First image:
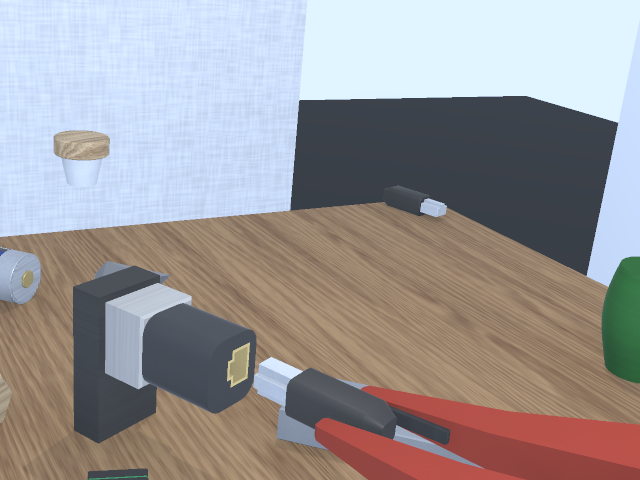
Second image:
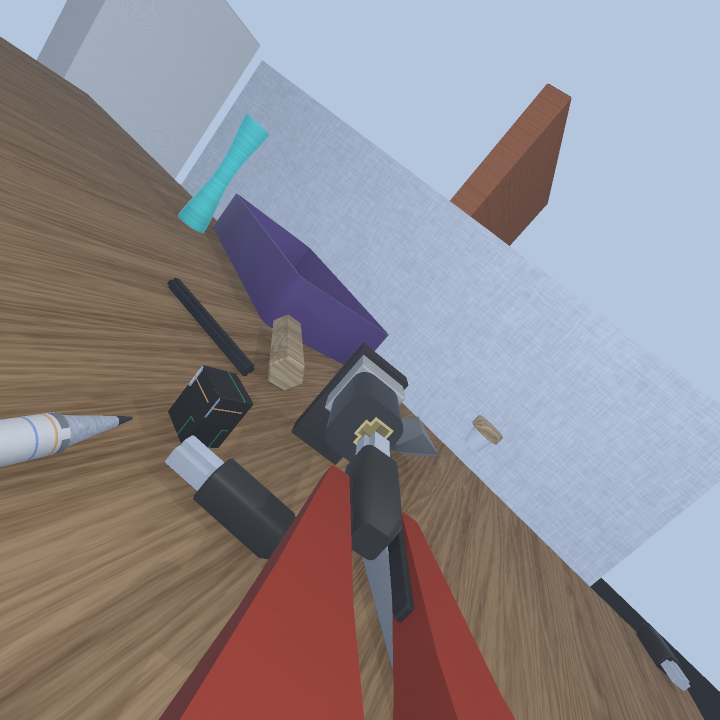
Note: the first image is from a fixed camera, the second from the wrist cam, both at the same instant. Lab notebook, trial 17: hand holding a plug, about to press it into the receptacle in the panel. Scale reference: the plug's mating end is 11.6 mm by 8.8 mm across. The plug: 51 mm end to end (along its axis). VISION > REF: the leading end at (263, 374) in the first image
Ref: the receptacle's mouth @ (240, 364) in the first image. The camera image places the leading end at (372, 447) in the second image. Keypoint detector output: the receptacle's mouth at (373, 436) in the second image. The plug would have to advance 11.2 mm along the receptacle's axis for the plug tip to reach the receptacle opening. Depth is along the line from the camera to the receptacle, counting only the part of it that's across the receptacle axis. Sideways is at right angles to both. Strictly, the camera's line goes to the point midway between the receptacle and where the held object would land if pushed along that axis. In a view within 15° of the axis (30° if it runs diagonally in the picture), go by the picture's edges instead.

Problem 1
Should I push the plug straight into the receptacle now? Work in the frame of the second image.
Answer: No. Roll the plug 2° clockwise, as seen from its rear end. Shift the plug 1.2 mm to the far side. Then push it straight in.
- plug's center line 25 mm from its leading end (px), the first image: (322, 402)
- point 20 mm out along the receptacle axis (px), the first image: (285, 384)
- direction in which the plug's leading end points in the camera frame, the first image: [-0.80, -0.28, 0.52]
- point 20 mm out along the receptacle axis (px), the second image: (373, 461)
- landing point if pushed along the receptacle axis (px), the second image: (372, 433)
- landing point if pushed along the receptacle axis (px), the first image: (238, 363)
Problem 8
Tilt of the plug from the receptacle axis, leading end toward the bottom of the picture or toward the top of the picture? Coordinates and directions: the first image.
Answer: up
